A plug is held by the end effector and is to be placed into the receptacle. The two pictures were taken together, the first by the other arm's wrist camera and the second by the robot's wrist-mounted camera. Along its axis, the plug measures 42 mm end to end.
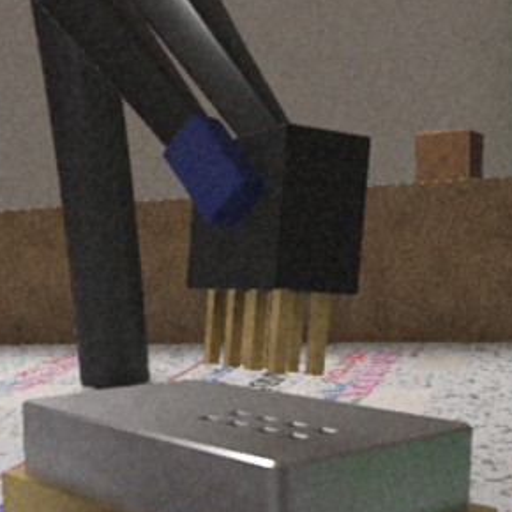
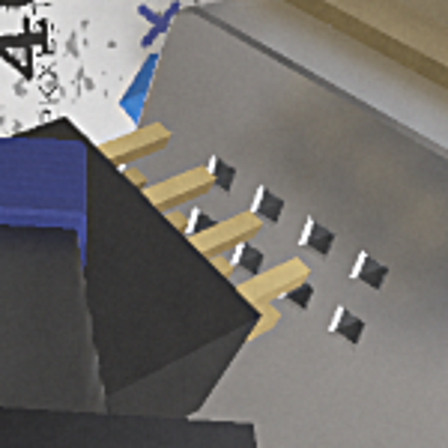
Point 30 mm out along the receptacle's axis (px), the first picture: (265, 269)
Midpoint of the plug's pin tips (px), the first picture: (260, 369)
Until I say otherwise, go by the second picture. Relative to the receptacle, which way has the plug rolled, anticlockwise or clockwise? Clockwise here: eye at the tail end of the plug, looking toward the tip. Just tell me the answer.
Clockwise
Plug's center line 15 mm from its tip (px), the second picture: (131, 261)
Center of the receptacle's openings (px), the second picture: (281, 249)
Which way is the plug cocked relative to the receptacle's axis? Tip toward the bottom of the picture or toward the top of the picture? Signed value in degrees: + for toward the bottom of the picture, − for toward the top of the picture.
-5.2
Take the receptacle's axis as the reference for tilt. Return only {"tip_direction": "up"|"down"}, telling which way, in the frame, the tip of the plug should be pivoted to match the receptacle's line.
{"tip_direction": "down"}
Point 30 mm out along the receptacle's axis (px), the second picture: (123, 302)
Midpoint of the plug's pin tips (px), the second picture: (215, 223)
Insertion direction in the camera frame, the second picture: [0.75, -0.17, 0.64]
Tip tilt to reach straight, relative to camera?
3.9° away from the camera.
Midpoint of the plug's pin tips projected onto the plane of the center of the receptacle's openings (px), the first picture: (259, 429)
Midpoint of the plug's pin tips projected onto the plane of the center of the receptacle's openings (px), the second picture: (272, 206)
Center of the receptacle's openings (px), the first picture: (263, 423)
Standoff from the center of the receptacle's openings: 11.5 mm
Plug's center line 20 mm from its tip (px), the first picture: (268, 262)
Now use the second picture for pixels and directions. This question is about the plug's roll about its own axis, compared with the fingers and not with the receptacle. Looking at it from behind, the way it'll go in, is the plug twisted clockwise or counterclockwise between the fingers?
clockwise
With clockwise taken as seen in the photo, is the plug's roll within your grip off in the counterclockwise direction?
No
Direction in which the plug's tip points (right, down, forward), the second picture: [0.76, -0.28, 0.59]
